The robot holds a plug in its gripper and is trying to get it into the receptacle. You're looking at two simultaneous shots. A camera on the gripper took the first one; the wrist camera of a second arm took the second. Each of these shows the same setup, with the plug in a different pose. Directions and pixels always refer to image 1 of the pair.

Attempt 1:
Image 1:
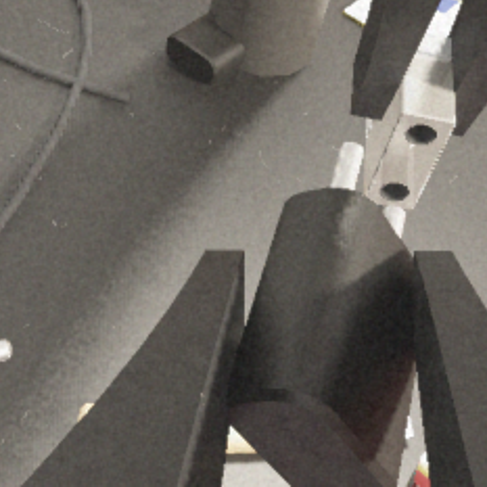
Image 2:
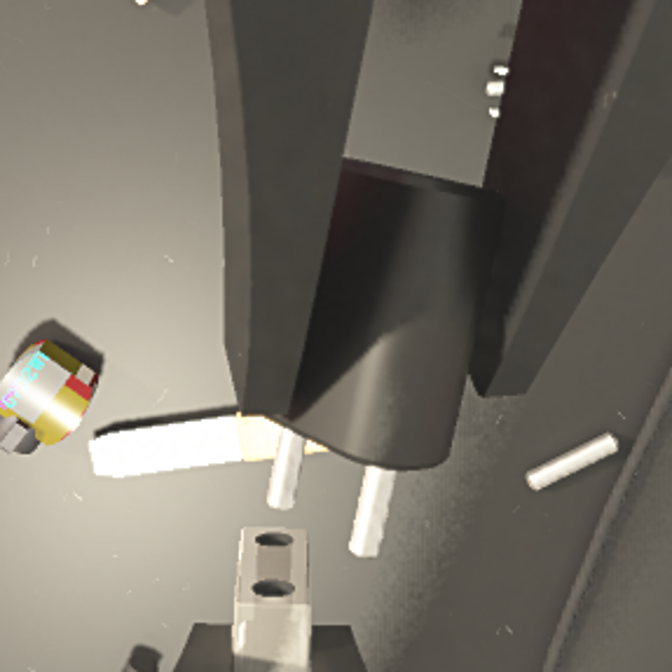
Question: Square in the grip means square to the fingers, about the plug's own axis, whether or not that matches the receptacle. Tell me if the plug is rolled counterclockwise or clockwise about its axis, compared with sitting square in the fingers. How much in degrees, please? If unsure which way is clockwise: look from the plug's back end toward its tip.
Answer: counterclockwise, 28 degrees

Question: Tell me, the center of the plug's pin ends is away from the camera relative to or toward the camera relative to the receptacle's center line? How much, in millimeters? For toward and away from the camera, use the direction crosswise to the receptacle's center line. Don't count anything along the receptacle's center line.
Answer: toward, 2.4 mm

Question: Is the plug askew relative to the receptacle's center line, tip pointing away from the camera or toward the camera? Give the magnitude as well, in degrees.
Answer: away, 2 degrees

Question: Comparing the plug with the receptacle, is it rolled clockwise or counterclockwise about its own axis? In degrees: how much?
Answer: counterclockwise, 41 degrees

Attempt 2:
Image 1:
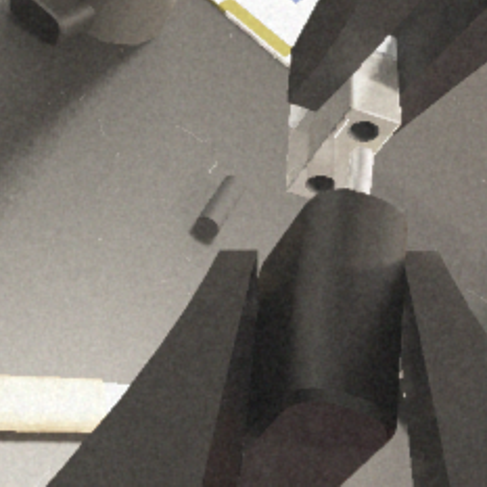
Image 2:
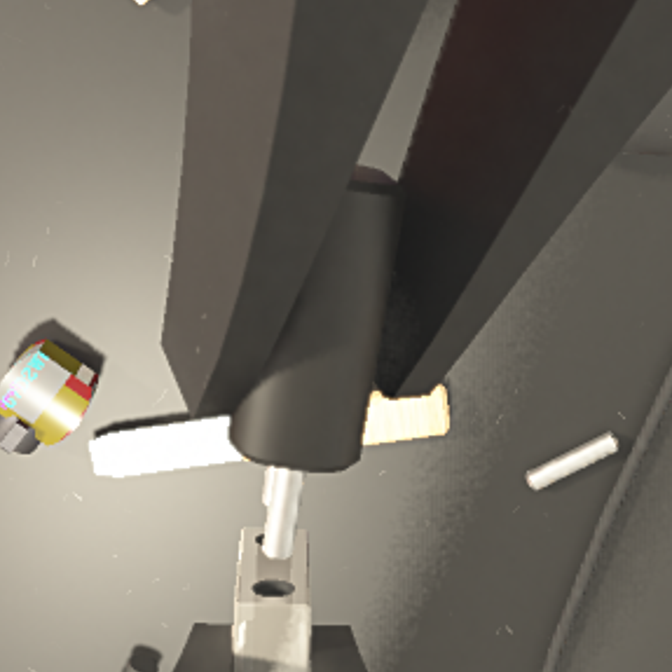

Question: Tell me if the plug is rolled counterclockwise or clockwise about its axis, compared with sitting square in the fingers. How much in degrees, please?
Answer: clockwise, 25 degrees

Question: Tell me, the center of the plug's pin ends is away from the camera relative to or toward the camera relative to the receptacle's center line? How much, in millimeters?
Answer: 0.0 mm

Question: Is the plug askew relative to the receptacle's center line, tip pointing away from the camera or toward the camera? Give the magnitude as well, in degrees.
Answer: away, 5 degrees

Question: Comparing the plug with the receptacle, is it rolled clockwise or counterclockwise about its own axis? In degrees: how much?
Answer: counterclockwise, 2 degrees

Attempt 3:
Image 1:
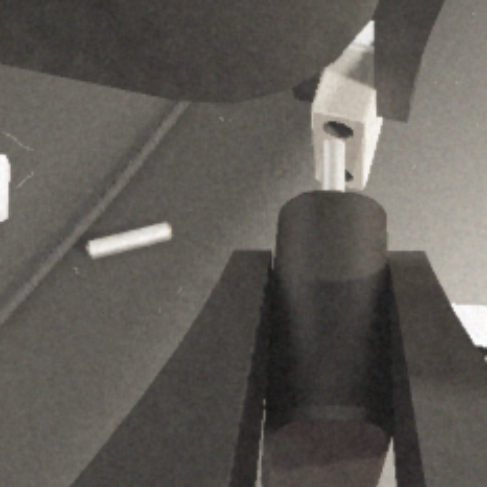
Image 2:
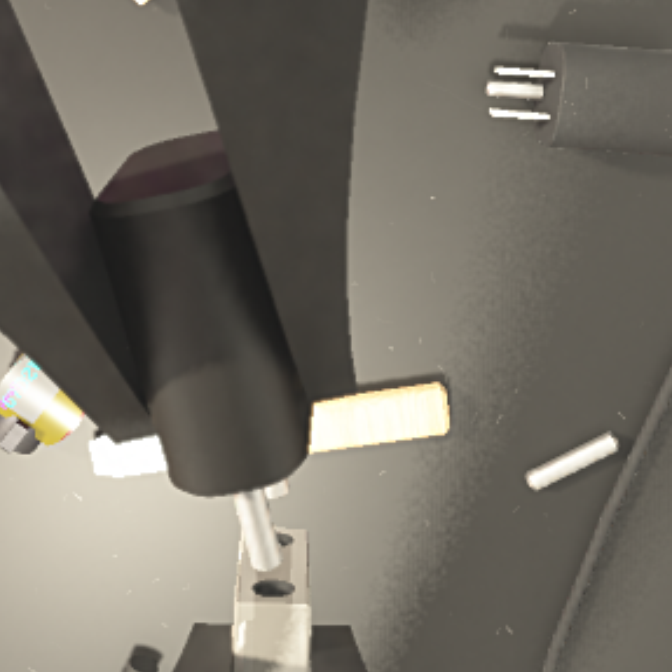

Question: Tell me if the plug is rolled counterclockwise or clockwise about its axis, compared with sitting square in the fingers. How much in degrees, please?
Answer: clockwise, 5 degrees

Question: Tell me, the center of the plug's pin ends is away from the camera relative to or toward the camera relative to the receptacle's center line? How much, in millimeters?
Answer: toward, 6.3 mm

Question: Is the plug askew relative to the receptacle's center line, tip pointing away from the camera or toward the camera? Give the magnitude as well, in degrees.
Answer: away, 13 degrees

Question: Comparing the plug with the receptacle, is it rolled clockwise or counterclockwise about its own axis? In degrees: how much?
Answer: clockwise, 5 degrees

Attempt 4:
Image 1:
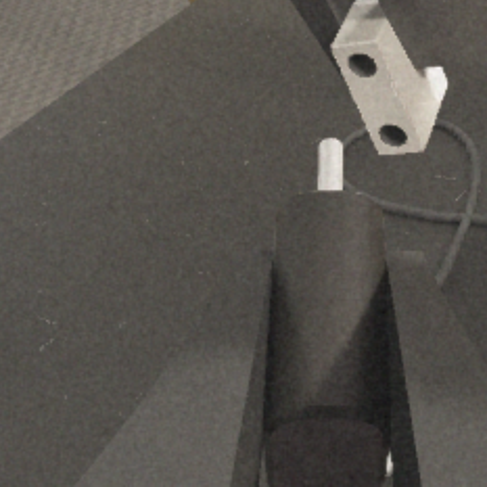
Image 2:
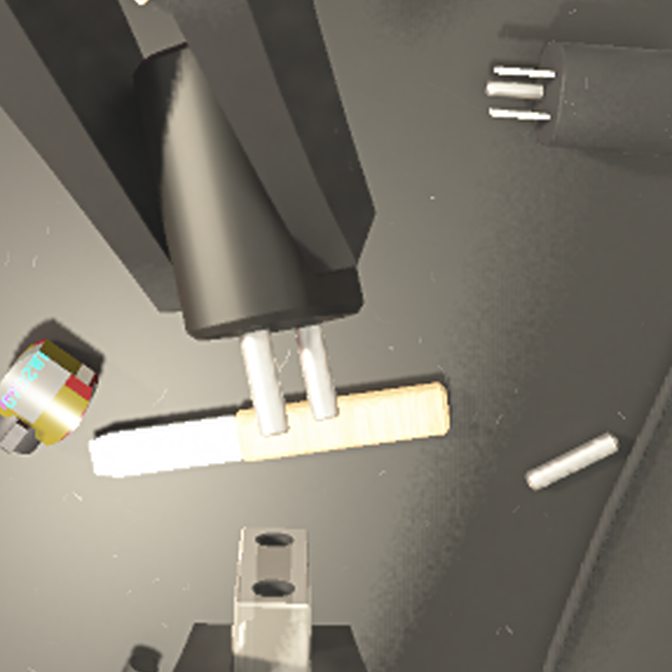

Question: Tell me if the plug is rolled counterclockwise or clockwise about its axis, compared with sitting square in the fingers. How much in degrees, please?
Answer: 0 degrees

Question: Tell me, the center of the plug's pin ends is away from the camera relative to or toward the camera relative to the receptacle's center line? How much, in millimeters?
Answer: away, 2.5 mm

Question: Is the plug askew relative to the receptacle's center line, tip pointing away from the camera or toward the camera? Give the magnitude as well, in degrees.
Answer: toward, 2 degrees

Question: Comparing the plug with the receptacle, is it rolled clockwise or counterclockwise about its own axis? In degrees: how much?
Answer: clockwise, 24 degrees
